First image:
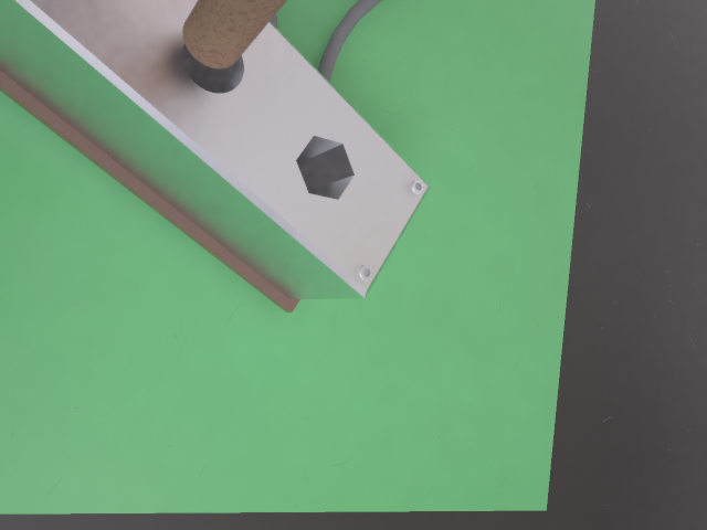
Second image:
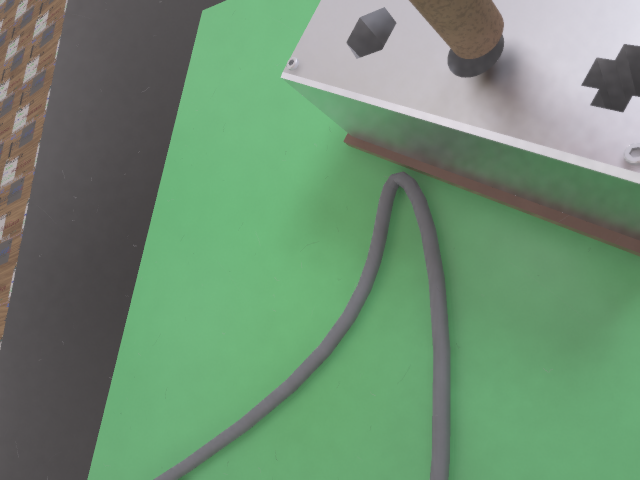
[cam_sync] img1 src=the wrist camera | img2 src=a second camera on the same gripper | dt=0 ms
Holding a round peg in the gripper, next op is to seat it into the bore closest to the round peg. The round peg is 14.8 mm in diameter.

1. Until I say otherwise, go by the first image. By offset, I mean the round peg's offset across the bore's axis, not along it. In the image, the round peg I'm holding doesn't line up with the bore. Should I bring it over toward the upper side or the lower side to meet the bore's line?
lower
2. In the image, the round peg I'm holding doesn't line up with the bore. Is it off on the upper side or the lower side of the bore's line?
upper
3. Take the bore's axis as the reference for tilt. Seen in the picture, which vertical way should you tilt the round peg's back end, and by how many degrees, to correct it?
Down, 7.0°
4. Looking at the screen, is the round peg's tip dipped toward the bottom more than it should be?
Yes
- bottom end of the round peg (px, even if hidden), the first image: [210, 43]
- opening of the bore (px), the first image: [214, 61]
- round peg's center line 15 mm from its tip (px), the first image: [232, 11]
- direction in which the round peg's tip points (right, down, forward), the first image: [-0.56, 0.17, 0.81]
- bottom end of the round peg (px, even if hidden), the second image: [478, 35]
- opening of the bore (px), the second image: [474, 51]
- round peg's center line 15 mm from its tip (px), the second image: [457, 7]
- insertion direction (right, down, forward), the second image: [0.57, 0.29, 0.77]
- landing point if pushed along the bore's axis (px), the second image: [487, 50]
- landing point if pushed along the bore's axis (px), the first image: [201, 53]
